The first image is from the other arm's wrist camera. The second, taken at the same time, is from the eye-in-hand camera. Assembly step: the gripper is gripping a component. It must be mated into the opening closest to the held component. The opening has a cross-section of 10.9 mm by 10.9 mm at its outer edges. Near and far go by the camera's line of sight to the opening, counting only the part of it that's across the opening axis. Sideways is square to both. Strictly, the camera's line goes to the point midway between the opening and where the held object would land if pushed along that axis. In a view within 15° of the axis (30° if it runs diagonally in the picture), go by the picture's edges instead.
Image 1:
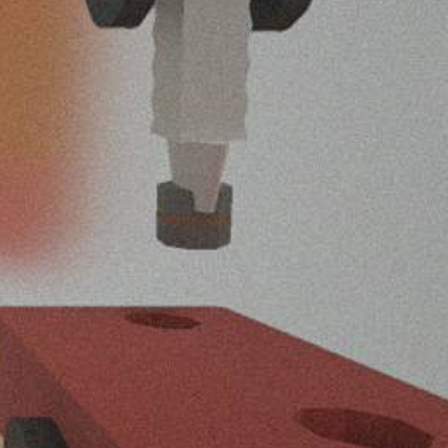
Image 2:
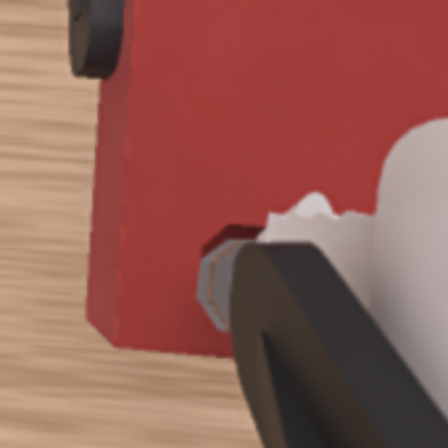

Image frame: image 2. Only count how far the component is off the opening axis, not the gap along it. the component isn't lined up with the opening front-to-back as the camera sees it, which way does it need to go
back, away from the camera
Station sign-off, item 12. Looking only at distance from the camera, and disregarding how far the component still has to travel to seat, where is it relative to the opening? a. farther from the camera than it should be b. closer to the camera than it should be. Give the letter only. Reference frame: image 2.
b
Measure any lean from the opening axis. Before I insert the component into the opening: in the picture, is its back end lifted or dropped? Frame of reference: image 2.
Lifted
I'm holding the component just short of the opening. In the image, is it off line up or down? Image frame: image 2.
down
